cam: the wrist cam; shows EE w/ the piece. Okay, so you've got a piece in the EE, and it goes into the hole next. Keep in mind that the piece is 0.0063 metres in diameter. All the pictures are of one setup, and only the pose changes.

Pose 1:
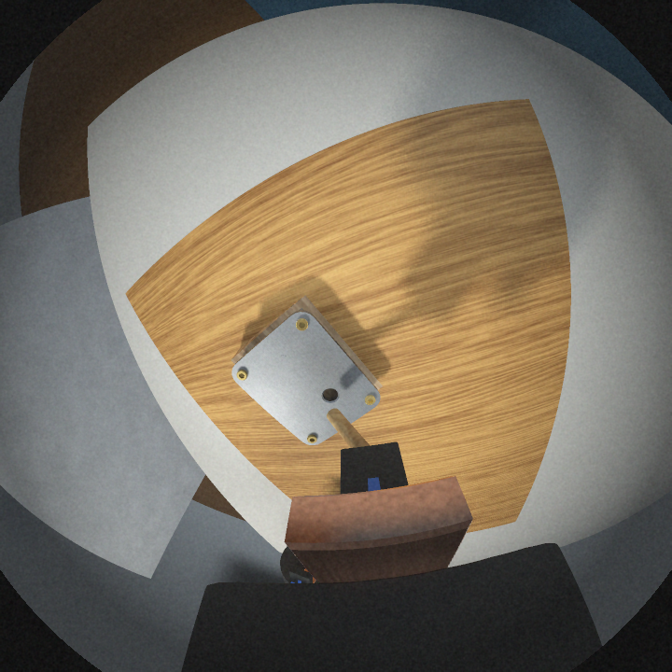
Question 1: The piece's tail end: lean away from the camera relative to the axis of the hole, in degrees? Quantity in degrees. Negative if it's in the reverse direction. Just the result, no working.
4

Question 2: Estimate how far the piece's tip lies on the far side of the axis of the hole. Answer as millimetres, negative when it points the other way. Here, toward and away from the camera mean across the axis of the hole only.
4

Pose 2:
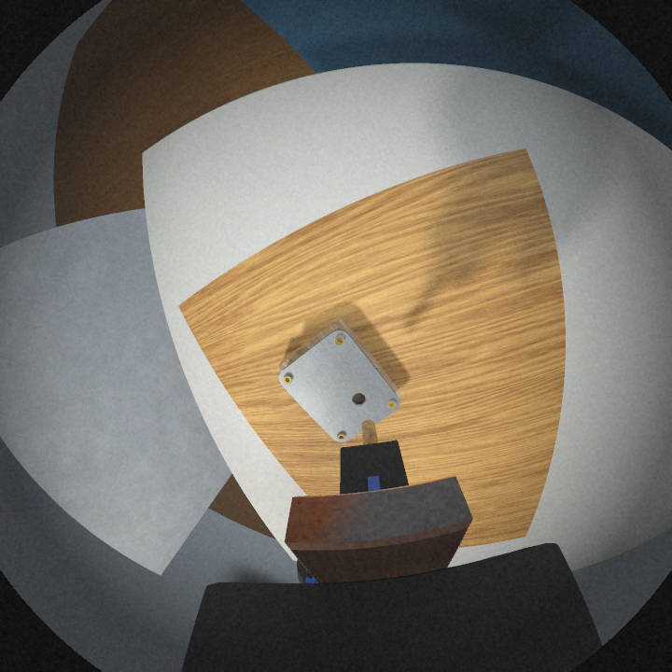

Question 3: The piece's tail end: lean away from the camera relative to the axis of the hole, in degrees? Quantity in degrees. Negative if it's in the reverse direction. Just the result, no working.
-5

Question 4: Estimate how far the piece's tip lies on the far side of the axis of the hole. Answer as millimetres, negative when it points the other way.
0

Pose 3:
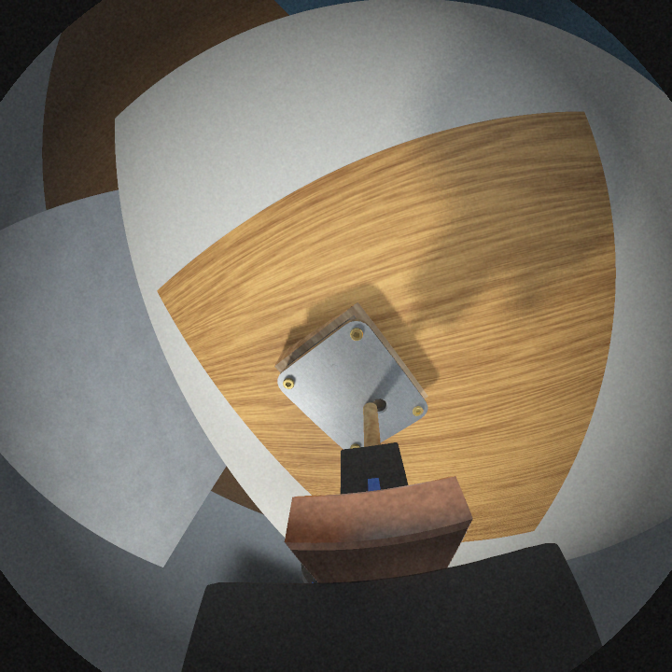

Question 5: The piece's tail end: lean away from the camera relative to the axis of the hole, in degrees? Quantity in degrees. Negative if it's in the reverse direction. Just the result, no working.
3

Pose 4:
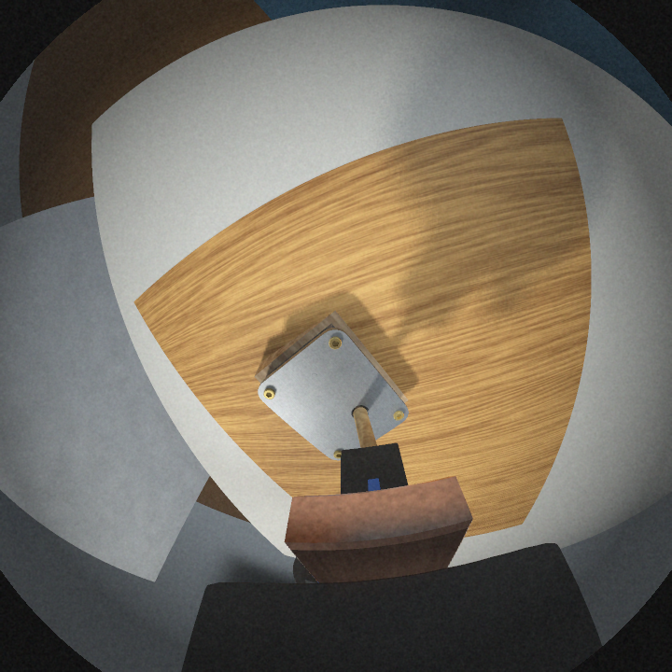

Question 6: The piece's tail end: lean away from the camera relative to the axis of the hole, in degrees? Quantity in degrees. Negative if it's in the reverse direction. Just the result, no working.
0

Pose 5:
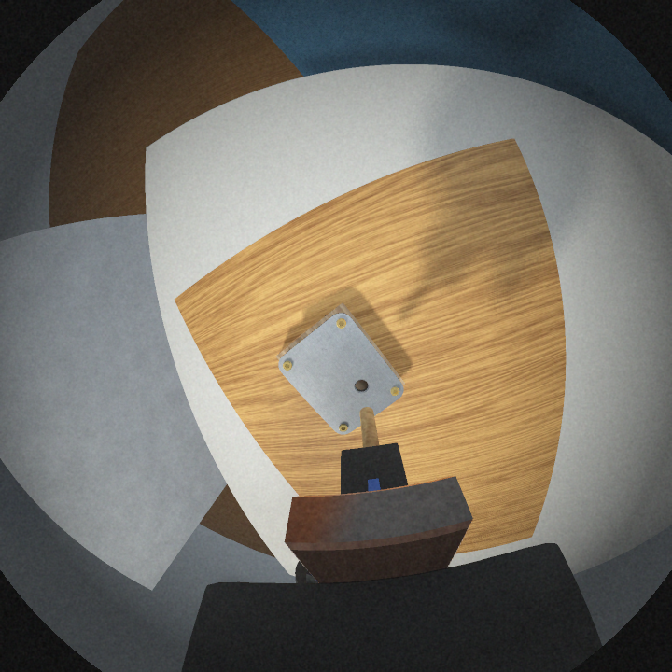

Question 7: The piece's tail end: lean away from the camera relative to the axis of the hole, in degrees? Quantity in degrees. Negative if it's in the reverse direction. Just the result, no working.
8

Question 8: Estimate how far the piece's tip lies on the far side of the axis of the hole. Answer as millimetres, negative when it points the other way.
3

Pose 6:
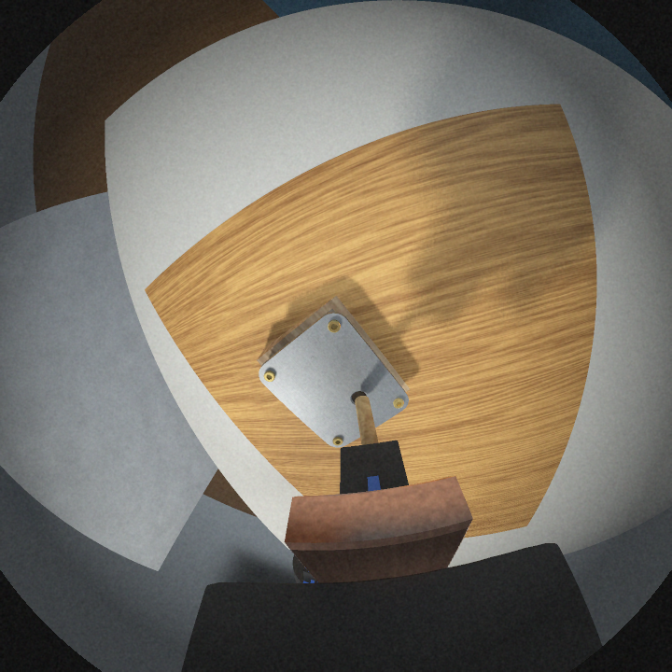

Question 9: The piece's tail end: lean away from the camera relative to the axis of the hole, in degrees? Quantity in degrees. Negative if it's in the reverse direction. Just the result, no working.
10

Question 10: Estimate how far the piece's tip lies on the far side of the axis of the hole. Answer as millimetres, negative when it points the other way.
-1

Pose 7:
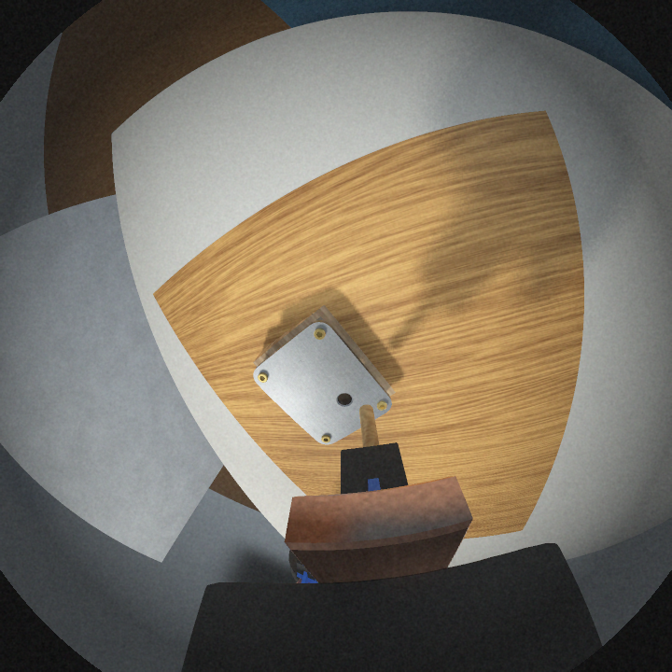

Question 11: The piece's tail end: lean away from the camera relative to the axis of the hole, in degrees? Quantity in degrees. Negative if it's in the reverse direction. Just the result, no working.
2

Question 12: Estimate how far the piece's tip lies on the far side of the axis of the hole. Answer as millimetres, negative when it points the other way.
-1

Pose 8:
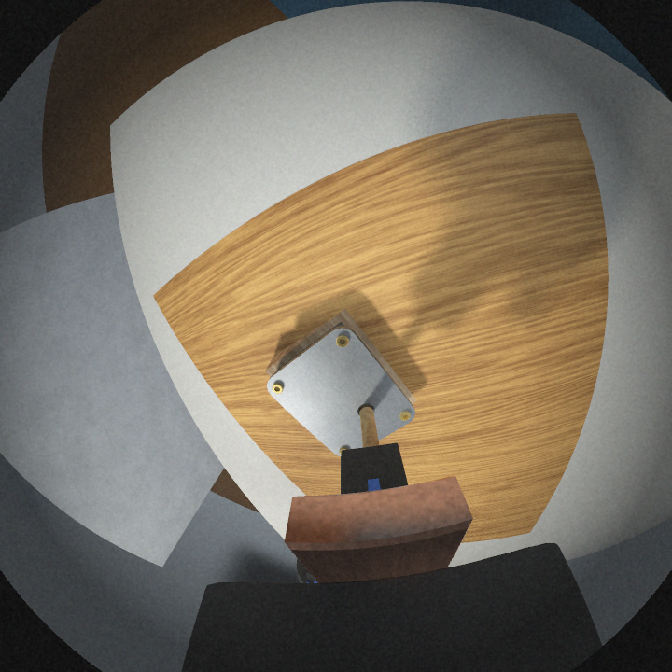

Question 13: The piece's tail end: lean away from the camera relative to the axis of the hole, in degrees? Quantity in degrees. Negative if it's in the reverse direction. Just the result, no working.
0

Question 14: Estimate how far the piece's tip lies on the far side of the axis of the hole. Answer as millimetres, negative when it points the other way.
0
